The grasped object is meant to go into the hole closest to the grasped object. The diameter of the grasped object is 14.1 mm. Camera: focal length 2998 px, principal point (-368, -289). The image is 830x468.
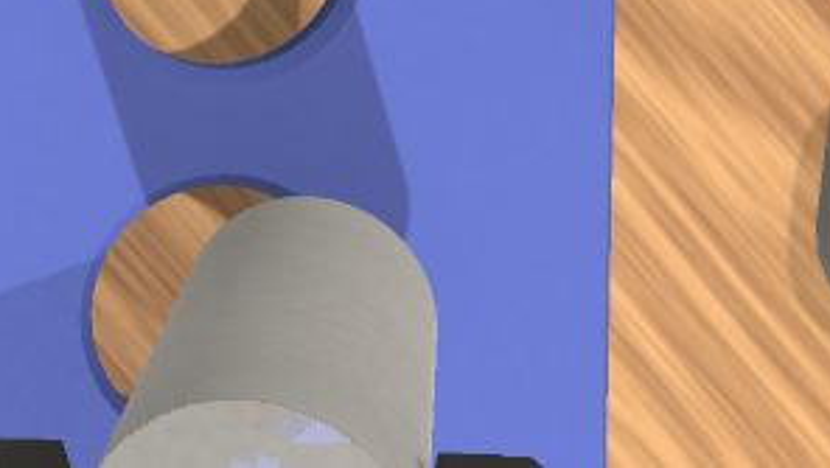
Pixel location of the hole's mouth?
(222, 316)

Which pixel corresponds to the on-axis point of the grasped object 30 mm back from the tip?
(277, 443)

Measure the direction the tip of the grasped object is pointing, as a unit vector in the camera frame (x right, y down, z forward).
[0.27, -0.01, 0.96]

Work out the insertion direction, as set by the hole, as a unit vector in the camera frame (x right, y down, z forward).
[-0.04, -0.04, 1.00]

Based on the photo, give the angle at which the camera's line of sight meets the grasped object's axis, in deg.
12 degrees

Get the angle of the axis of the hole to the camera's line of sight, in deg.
19 degrees

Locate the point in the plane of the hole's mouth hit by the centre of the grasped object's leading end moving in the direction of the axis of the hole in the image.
(295, 303)

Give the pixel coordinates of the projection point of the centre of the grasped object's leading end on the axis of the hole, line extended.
(235, 329)

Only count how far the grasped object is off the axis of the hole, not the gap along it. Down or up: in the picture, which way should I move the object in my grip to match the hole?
down

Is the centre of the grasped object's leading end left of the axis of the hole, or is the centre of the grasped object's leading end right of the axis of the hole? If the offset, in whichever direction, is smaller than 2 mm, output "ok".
Right

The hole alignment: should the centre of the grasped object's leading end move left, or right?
Left

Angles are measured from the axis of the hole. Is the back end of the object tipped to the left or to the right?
left

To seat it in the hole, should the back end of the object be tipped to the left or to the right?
right

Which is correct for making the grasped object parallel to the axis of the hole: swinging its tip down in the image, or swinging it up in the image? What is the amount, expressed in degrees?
Up, 2 degrees
